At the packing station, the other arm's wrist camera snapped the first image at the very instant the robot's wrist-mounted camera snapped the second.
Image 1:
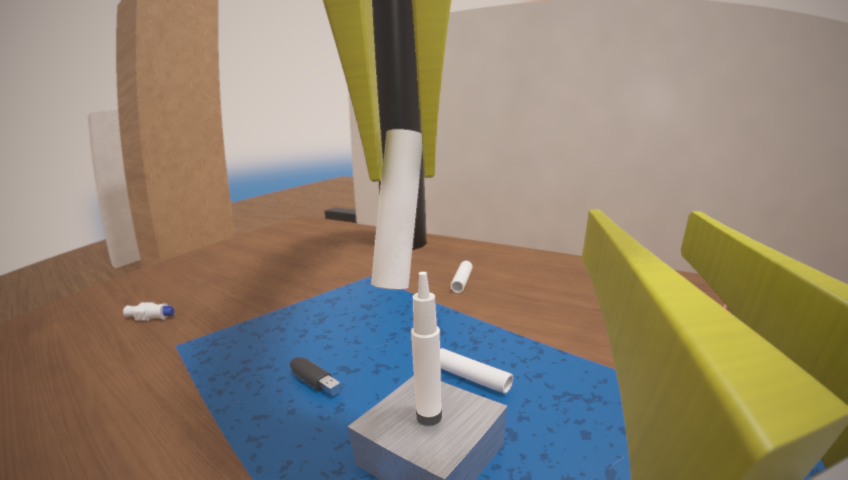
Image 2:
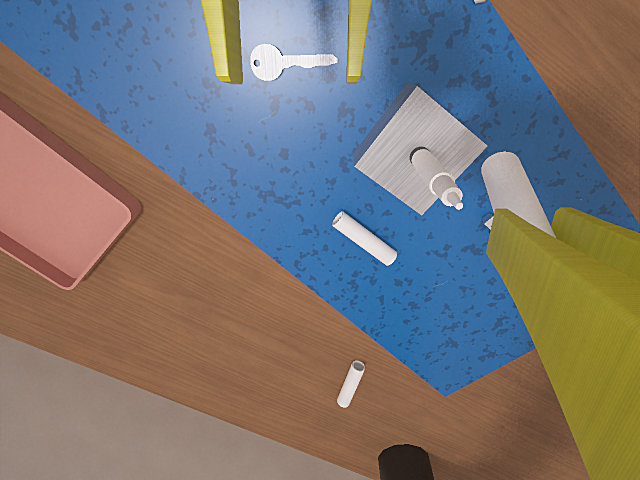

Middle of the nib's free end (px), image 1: (422, 273)
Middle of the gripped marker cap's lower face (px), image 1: (389, 286)
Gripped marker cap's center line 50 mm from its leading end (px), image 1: (404, 143)
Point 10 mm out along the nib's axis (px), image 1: (421, 248)
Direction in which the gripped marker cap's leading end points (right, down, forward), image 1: [-0.10, 0.99, 0.05]
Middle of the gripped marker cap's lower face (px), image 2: (500, 166)
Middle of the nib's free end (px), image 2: (459, 206)
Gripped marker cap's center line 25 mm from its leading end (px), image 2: (516, 208)
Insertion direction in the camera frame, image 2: [0.04, -0.48, 0.88]
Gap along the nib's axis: 2.3 mm
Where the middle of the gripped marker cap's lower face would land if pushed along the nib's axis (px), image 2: (497, 165)
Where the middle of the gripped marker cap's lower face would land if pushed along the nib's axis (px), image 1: (390, 292)
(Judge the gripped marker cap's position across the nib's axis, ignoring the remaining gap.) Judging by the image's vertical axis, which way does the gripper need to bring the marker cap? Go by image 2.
Down
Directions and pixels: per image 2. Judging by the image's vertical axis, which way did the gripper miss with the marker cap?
Up
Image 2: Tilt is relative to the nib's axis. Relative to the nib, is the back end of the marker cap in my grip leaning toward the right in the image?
No
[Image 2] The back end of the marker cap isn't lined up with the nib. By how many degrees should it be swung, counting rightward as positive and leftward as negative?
+8°
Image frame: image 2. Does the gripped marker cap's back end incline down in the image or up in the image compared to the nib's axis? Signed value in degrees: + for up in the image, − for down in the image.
-15
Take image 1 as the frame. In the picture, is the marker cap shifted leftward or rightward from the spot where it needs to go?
It's shifted leftward.
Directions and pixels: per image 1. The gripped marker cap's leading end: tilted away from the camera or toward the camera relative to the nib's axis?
Toward
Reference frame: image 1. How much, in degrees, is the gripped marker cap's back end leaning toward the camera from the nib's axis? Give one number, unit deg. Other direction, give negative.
-14
